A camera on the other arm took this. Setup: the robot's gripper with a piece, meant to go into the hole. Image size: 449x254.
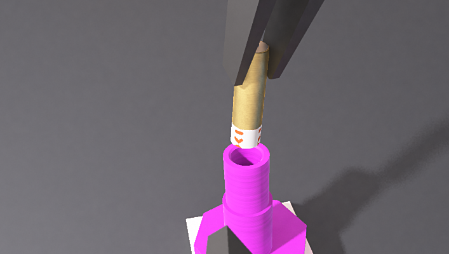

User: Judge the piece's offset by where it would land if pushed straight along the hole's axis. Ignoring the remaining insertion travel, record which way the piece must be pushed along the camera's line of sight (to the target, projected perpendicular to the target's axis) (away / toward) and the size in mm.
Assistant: Away, 11 mm

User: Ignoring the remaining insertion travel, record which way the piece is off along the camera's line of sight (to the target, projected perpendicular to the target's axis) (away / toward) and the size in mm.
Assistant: Toward, 11 mm

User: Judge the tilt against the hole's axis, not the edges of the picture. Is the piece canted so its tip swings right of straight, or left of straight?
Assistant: Left

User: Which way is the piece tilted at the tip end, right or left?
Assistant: Left

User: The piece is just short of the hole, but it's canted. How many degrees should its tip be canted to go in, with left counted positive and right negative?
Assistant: -5°

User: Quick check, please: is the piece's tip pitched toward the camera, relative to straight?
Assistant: Yes
